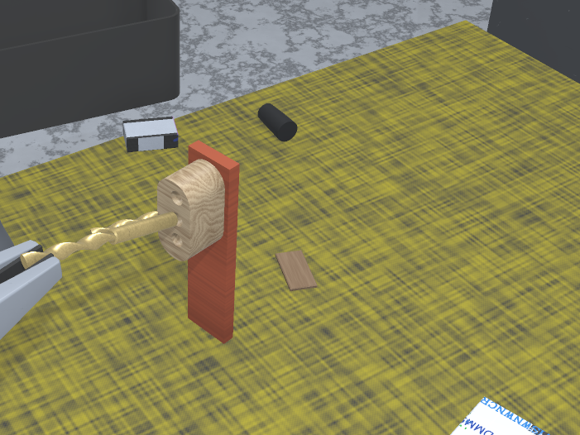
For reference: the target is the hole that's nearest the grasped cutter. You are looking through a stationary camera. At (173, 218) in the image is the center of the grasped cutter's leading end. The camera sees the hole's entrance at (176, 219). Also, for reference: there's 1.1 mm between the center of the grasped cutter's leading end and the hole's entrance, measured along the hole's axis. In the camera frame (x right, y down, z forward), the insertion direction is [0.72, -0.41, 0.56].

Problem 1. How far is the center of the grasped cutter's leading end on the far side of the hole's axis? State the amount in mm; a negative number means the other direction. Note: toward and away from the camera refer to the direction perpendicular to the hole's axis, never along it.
1.1
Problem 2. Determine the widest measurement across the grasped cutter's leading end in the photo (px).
12
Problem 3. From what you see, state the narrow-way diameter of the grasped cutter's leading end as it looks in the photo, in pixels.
8
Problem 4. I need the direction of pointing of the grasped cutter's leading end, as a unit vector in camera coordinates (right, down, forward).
[0.69, -0.18, 0.70]
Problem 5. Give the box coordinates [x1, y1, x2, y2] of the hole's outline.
[171, 212, 182, 226]
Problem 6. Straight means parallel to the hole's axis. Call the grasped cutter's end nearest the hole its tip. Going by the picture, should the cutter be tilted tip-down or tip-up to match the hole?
tip-up
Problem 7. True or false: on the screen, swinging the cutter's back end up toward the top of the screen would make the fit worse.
True
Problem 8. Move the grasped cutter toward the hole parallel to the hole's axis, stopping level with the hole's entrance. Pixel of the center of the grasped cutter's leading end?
(174, 217)
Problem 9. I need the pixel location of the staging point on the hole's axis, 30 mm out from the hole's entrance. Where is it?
(136, 243)
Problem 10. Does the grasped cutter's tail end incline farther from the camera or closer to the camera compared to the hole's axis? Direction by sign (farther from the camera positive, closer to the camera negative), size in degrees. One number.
-11
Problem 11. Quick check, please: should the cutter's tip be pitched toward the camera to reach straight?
Yes
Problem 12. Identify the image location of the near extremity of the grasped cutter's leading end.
(177, 216)
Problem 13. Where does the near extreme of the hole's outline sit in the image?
(180, 217)
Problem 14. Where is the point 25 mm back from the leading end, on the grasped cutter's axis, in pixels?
(140, 228)
